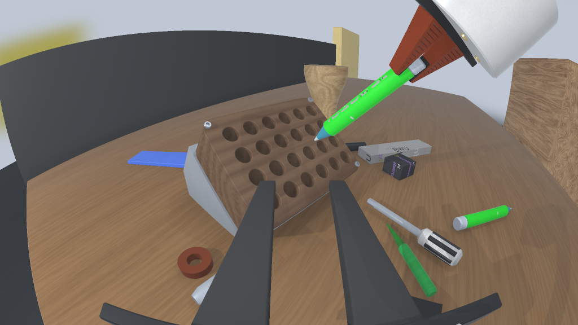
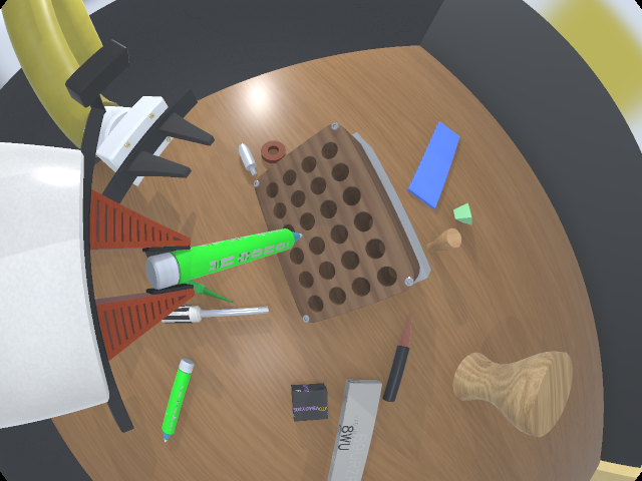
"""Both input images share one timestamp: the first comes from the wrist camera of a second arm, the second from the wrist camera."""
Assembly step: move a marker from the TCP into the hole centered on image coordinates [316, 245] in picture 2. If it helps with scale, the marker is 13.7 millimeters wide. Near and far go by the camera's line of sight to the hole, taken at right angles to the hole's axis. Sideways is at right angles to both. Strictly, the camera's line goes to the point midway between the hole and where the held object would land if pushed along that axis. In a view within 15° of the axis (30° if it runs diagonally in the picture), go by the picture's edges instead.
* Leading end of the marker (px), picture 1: [314, 140]
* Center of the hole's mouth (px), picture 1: [309, 152]
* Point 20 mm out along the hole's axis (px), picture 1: [321, 140]
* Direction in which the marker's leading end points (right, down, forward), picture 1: [-0.59, 0.45, 0.67]
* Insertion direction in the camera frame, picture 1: [-0.47, 0.48, 0.74]
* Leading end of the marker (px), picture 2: [301, 235]
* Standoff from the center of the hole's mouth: 20.3 mm
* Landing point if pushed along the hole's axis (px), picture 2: [315, 235]
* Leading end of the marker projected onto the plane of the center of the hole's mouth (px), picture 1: [302, 152]
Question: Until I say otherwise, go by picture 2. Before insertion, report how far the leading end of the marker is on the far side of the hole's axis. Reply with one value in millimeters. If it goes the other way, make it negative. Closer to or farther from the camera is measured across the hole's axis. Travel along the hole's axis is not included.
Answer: 0.1
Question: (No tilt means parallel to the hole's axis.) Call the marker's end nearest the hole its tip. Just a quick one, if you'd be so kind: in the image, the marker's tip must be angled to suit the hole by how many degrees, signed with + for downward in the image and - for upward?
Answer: +8°
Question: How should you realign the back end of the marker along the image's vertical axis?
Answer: Tilt it up
